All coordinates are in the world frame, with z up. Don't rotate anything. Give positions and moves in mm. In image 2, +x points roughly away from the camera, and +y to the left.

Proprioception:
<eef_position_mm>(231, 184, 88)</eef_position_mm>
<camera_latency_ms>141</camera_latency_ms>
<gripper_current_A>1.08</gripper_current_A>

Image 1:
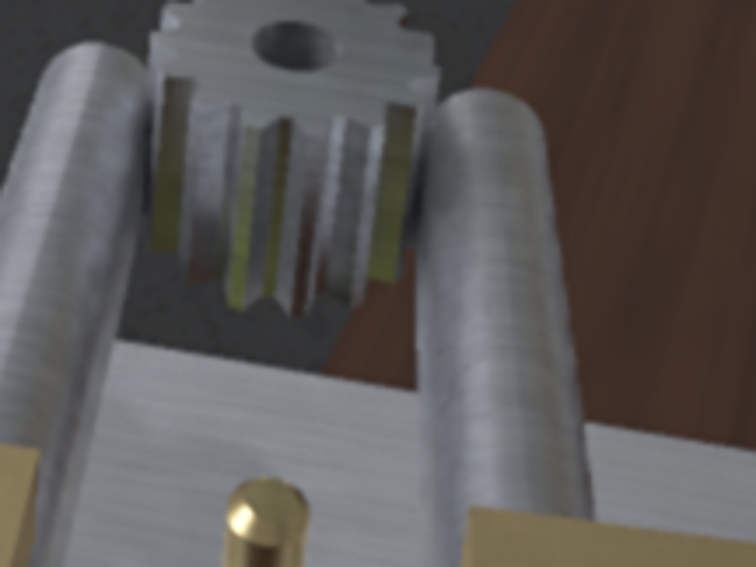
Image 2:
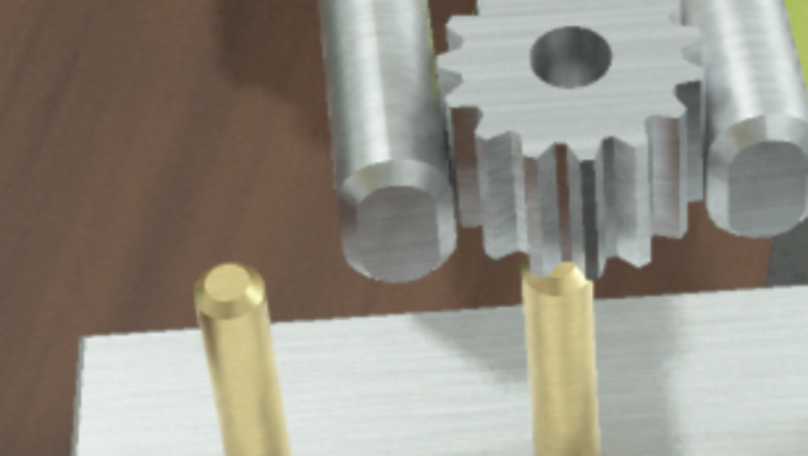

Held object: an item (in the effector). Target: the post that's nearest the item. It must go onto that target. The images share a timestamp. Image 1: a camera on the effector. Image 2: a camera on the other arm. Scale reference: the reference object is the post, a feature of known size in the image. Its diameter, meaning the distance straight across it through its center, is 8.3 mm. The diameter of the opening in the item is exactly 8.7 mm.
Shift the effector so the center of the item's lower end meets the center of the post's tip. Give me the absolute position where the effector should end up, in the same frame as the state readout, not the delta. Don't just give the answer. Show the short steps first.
Now at (231, 184, 88)
Move by (9, 3, -26)
x: 231 + 9 = 240
y: 184 + 3 = 187
z: 88 - 26 = 62
Answer: (240, 187, 62)
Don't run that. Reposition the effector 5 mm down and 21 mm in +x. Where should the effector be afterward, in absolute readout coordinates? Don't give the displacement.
(252, 184, 83)
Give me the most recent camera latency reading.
141 ms
